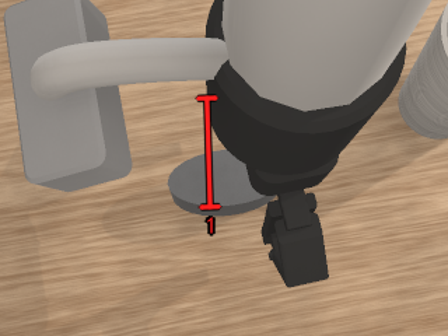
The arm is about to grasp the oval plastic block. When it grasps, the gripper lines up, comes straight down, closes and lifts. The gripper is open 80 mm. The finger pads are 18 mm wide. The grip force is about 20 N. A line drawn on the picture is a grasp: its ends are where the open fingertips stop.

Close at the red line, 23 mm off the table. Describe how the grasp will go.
A finger hits the oval plastic block on the way in.
